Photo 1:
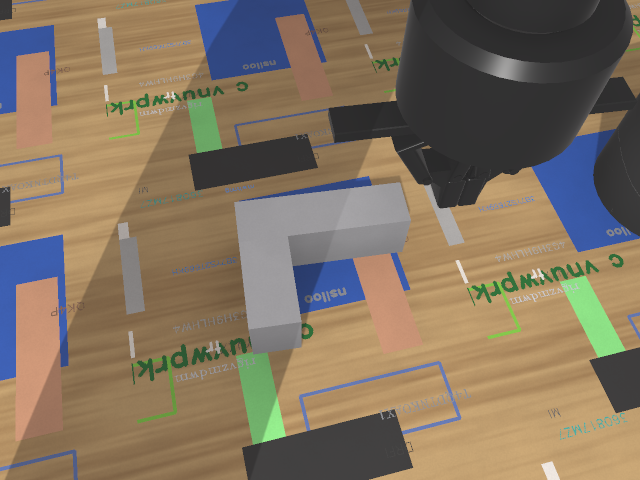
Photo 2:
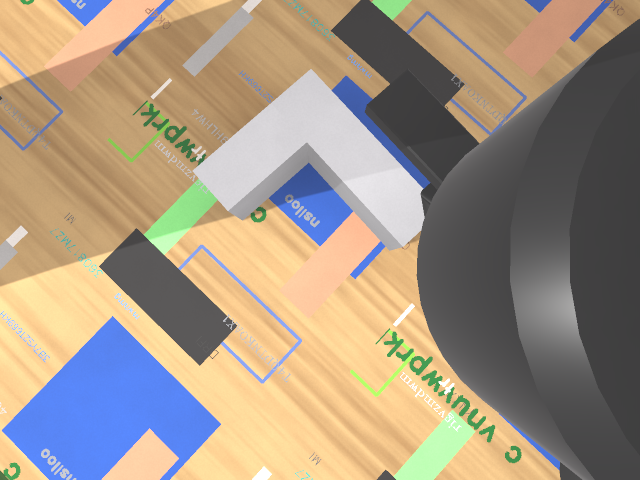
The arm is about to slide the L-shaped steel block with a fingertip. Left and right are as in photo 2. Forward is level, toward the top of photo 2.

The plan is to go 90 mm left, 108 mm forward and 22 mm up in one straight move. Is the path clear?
Yes
